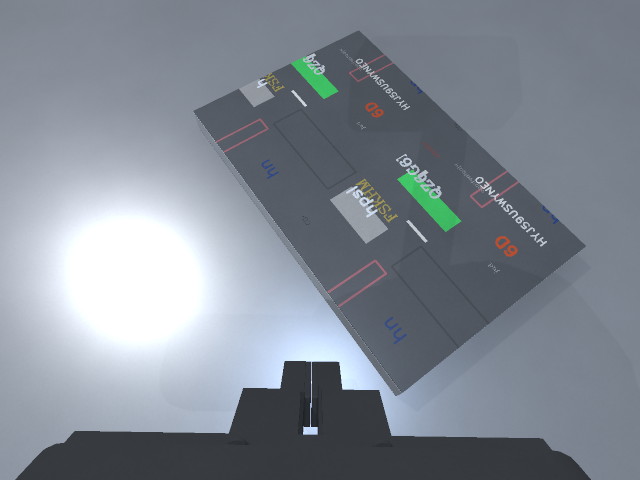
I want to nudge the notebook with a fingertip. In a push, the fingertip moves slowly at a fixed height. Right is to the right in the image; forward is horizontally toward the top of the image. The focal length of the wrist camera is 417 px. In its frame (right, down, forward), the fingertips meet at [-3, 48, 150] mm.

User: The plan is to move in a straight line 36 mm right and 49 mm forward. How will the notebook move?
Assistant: It slides, and turns counterclockwise by about 20° (seen from above).
